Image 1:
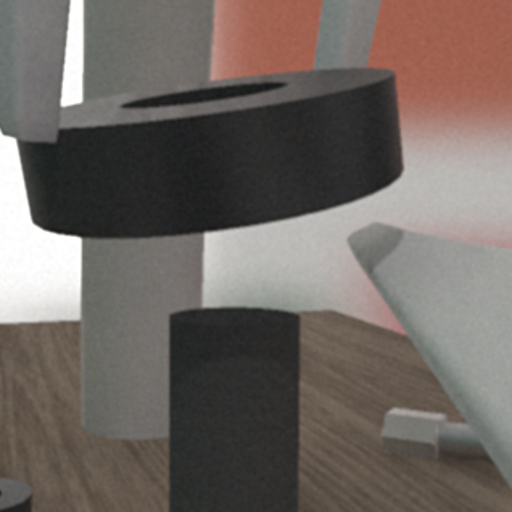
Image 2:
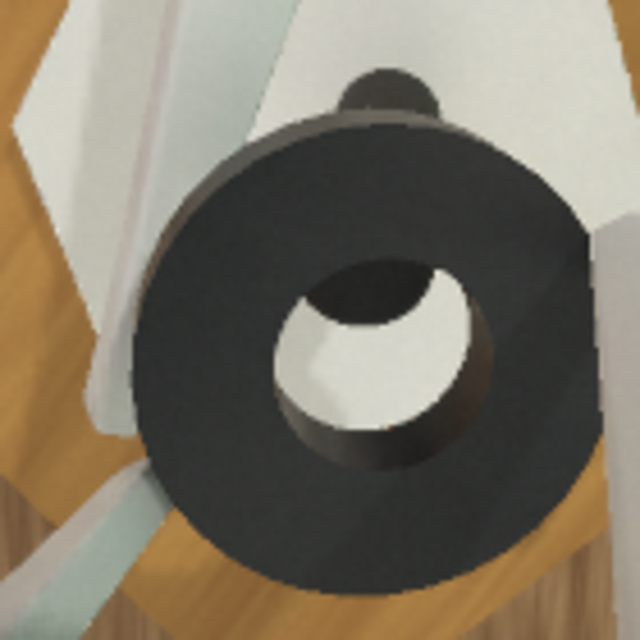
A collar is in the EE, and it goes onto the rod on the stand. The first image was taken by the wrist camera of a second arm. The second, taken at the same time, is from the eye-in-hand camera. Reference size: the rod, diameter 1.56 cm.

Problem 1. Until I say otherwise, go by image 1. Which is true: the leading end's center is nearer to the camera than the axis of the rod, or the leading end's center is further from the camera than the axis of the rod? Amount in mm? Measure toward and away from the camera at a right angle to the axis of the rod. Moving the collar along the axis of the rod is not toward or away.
1.6 mm further
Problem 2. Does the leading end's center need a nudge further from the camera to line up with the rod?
No
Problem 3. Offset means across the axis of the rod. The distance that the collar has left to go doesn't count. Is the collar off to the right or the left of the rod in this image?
The left
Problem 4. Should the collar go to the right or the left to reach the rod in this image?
The right
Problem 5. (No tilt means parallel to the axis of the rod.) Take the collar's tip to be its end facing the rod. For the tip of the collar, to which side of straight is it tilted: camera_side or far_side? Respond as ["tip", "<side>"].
["tip", "far_side"]
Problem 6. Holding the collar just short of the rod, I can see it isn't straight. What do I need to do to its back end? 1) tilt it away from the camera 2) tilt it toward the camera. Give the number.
1
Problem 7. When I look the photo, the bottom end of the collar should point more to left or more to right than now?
left
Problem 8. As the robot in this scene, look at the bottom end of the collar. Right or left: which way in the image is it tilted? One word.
right
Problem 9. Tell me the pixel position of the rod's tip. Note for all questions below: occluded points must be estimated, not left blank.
(234, 315)
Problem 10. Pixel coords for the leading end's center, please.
(217, 190)
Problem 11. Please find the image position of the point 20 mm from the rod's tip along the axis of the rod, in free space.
(235, 146)
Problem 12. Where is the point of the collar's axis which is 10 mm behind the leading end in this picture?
(205, 106)
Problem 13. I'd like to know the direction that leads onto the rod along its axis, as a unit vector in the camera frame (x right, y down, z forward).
[-0.01, 1.00, 0.06]
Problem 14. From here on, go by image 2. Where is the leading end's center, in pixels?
(369, 332)
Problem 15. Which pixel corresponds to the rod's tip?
(363, 259)
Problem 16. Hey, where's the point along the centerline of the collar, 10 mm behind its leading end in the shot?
(383, 361)
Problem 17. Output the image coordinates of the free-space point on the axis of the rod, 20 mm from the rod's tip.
(350, 331)
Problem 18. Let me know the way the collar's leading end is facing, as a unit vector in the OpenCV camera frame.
[-0.26, -0.16, 0.95]
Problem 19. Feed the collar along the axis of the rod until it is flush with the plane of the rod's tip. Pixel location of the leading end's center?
(377, 279)
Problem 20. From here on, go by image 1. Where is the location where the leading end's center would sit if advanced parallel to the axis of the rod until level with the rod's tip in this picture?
(216, 313)
